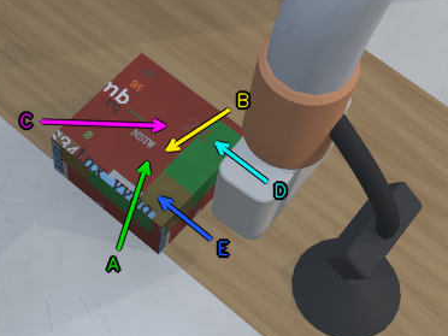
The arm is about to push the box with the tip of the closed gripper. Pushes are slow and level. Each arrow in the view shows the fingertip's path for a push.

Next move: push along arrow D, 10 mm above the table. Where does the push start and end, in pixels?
From (266, 181) to (217, 143)

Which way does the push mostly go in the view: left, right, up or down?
left

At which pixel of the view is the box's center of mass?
(150, 151)

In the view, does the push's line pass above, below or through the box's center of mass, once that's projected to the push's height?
Above it

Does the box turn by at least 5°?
Yes
